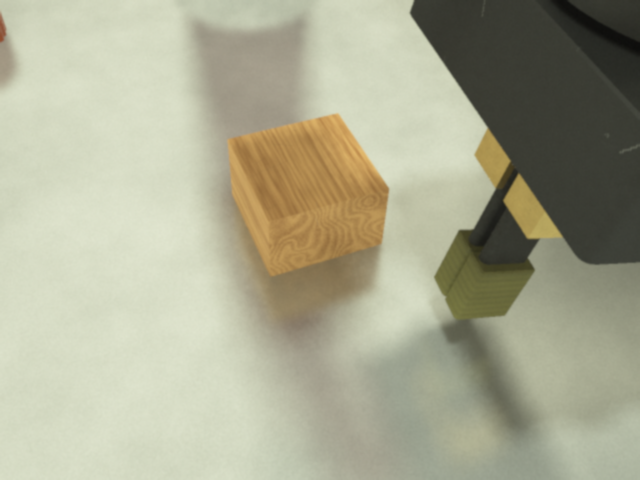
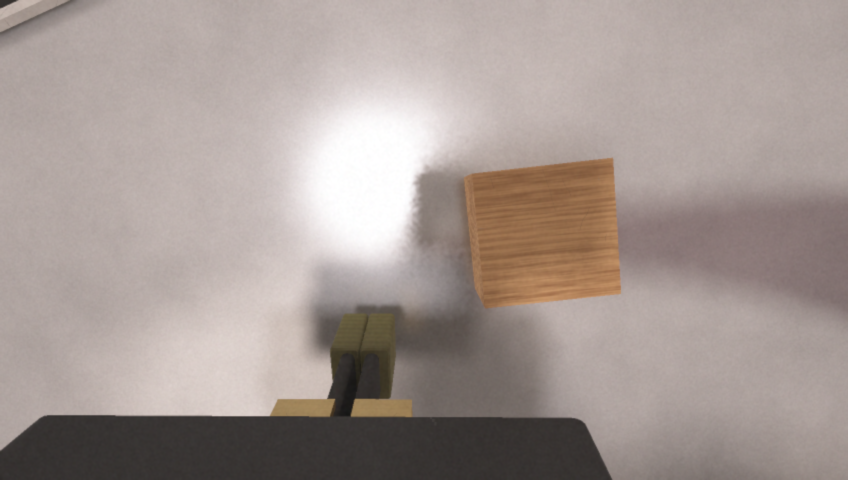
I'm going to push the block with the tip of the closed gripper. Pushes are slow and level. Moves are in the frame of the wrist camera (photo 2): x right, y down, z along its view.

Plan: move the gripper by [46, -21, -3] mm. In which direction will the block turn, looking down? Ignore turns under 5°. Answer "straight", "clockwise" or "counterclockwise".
counterclockwise

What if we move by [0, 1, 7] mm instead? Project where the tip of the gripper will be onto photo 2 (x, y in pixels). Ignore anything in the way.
[372, 334]

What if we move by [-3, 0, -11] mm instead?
[355, 344]
